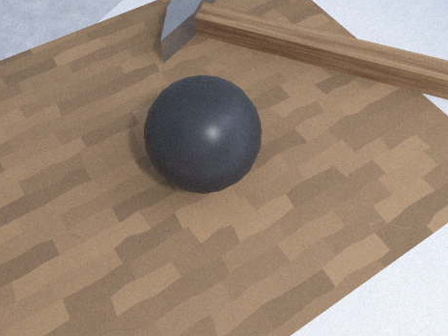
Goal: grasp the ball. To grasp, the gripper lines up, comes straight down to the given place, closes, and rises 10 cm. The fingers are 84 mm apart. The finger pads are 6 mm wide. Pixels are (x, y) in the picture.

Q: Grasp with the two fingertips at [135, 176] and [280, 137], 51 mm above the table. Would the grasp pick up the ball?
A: No
